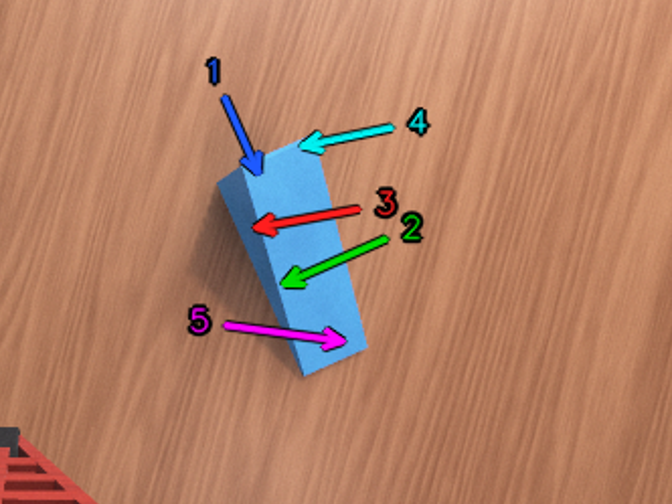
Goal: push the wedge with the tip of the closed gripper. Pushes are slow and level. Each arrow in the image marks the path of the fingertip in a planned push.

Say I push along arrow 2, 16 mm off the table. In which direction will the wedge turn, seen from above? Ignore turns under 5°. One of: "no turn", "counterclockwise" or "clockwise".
clockwise
